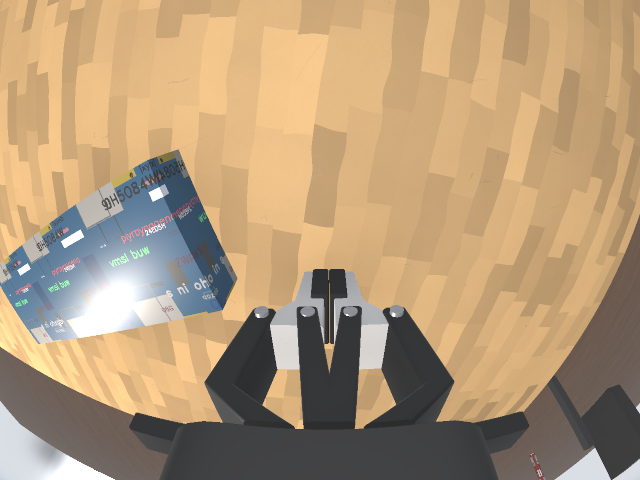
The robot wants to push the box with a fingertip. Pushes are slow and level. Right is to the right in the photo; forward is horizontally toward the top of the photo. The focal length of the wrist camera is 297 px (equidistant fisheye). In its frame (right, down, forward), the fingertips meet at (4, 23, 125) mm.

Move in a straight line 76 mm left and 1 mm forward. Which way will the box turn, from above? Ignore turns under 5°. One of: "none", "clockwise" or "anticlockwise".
none

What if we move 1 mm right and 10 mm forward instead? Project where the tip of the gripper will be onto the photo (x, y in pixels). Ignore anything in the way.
(332, 272)

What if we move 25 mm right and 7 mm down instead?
(385, 284)
